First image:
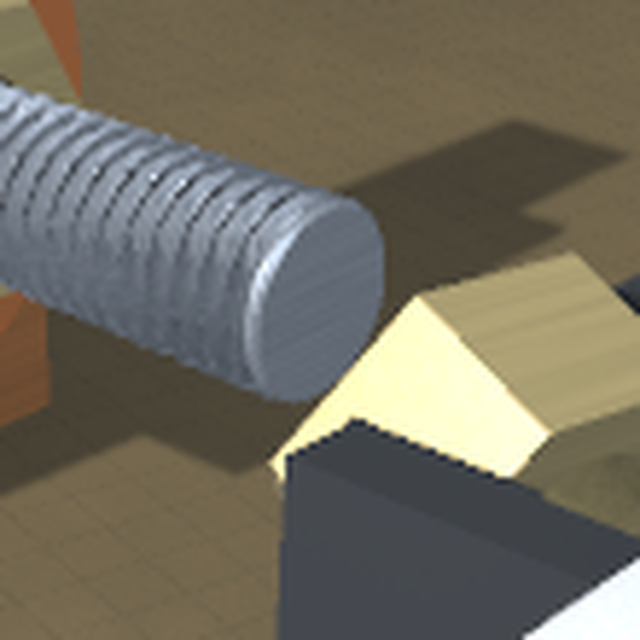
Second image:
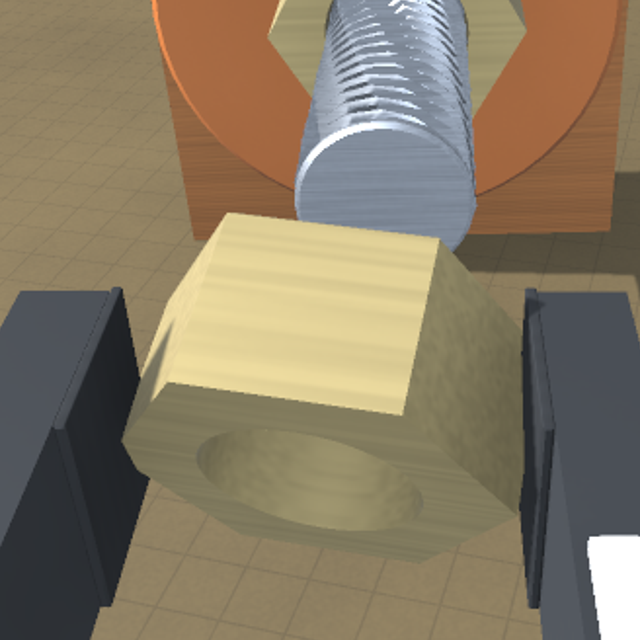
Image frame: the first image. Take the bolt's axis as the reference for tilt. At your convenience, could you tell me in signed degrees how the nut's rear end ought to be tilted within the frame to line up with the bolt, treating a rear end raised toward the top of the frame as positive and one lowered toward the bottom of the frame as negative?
+23°

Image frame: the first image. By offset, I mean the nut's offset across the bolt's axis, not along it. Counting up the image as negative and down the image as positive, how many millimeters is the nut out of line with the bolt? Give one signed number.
+5 mm

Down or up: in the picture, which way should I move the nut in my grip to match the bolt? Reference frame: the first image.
up
